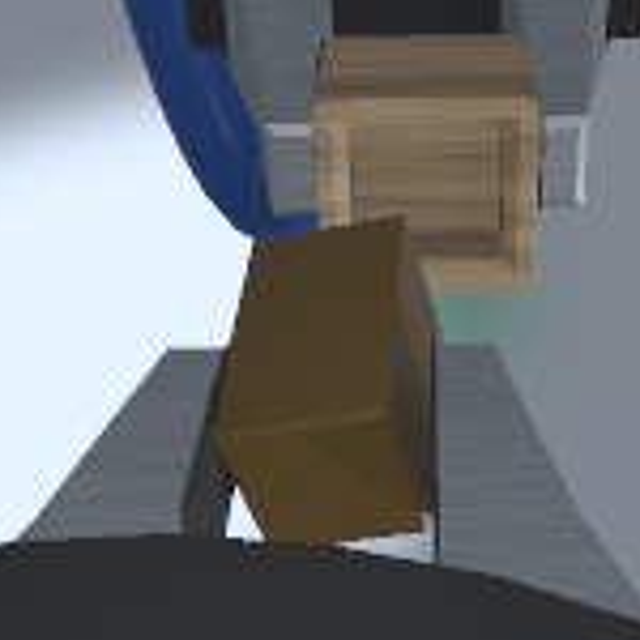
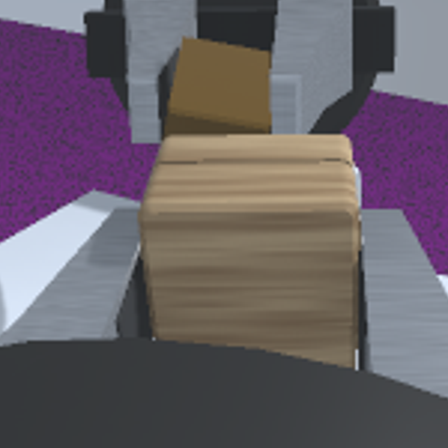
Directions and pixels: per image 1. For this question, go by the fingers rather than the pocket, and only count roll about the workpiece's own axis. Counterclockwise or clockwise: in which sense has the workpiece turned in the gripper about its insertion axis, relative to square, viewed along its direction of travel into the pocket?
Counterclockwise
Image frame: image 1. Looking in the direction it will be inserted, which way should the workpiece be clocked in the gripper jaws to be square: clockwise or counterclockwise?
Clockwise
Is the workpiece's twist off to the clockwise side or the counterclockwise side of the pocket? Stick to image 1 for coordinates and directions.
counterclockwise
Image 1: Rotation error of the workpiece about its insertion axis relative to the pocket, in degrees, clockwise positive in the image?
-13.0
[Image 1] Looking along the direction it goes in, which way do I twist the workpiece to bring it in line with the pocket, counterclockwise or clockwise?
Twist it 13.0° clockwise.
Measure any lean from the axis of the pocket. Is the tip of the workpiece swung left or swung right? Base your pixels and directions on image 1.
It's swung right.
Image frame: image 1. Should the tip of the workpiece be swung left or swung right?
It should be swung left.
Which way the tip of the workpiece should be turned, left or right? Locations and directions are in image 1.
It should be turned to the left.
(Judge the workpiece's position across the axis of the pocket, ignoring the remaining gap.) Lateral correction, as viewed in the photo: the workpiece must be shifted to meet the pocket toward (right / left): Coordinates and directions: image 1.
Right
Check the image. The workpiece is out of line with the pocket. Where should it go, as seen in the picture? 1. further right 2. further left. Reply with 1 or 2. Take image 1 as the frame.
1
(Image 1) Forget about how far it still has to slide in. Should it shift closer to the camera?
Yes
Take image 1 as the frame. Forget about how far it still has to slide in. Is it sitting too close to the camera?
No
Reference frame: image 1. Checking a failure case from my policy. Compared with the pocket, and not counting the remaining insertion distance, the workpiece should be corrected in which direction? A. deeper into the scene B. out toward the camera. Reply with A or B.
B
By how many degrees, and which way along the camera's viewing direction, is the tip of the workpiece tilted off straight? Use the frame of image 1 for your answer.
5.1° toward the camera
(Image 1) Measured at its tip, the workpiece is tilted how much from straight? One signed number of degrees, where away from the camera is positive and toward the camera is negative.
-5.1°
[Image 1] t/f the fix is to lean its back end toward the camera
true
